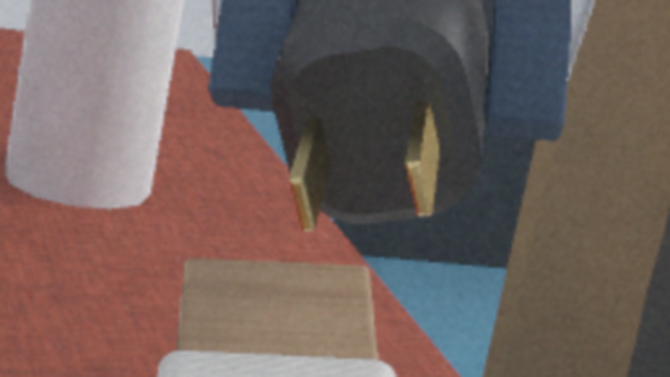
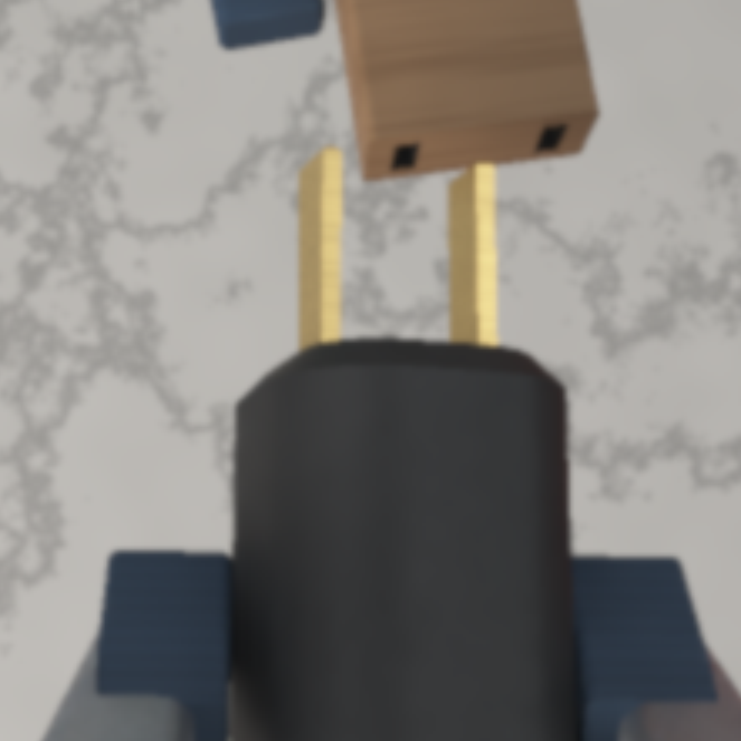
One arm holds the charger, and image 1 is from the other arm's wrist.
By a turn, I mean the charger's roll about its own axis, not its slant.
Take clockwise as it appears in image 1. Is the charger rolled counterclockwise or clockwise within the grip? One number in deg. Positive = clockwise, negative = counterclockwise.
-16
